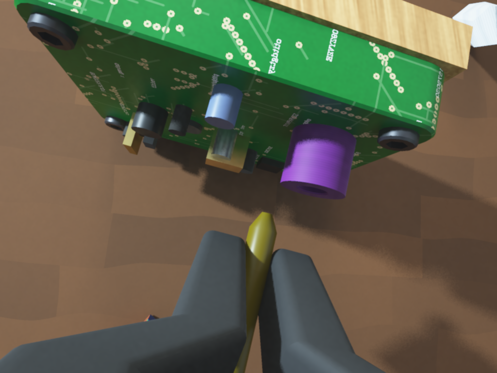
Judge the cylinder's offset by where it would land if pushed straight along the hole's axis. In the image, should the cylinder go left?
No
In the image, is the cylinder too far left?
Yes
